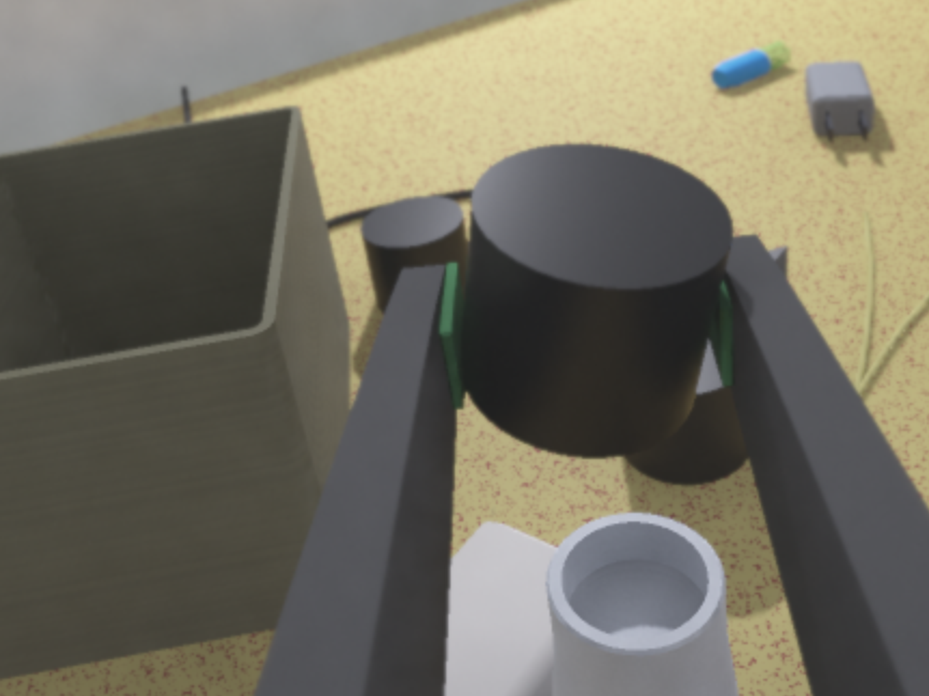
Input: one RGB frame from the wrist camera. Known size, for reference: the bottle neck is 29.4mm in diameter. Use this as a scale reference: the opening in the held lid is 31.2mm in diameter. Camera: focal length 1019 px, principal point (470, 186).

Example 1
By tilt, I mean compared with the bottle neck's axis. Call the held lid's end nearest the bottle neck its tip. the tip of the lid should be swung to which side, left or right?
right
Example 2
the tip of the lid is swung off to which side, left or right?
left
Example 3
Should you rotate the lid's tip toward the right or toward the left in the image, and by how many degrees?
Toward the right, 12°
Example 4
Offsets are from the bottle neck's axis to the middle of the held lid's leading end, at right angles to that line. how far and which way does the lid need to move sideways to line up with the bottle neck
6 mm right
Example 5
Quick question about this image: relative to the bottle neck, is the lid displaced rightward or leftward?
It's displaced leftward.
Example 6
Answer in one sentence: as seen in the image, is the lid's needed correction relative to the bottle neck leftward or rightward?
Its needed correction is rightward.
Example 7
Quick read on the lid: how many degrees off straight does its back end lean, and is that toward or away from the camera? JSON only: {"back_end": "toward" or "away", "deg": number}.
{"back_end": "toward", "deg": 5}
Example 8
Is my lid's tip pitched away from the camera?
Yes.
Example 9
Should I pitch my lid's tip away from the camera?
No.
